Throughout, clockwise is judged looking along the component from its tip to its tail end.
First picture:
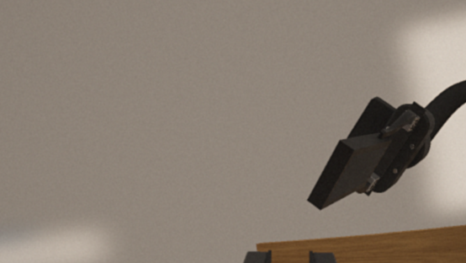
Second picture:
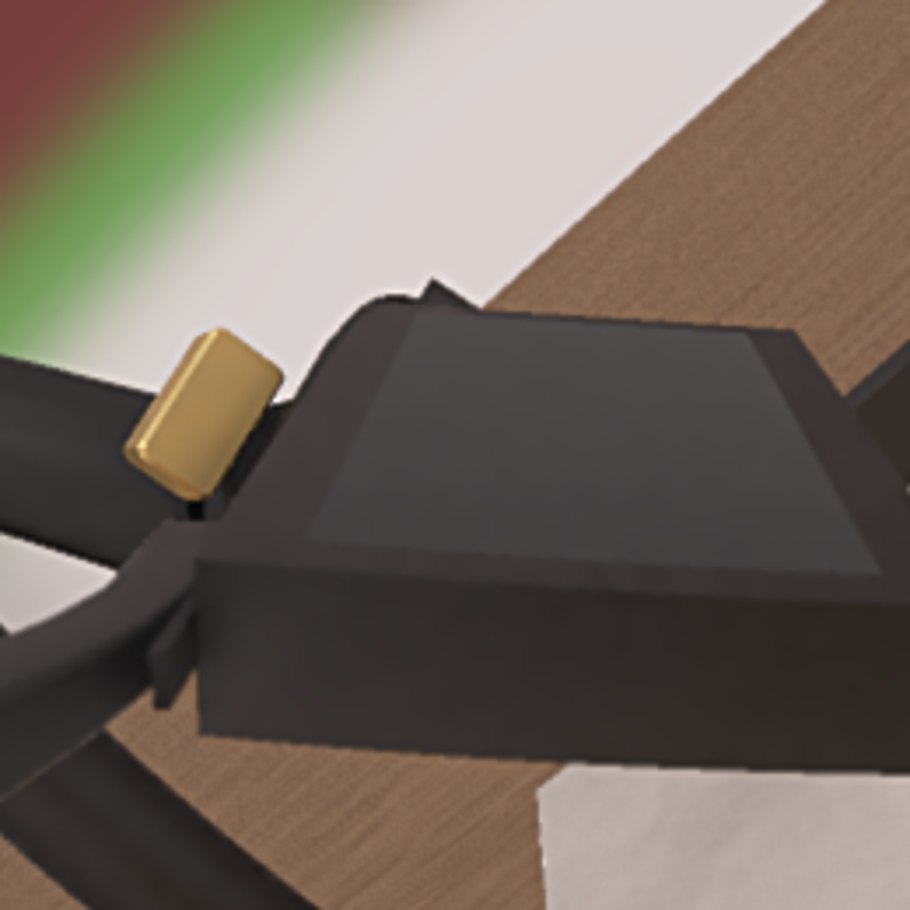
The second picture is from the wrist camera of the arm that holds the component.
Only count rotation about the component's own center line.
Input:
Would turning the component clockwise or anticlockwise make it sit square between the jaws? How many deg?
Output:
Clockwise, 3°
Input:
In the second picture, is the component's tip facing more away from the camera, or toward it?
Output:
Away
